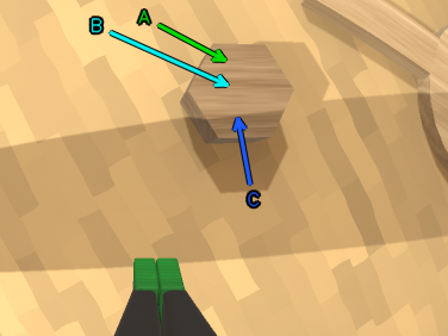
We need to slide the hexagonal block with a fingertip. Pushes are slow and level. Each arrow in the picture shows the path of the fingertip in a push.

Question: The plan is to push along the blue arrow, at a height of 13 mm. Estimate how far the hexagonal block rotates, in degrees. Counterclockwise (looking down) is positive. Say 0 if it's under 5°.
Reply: 0
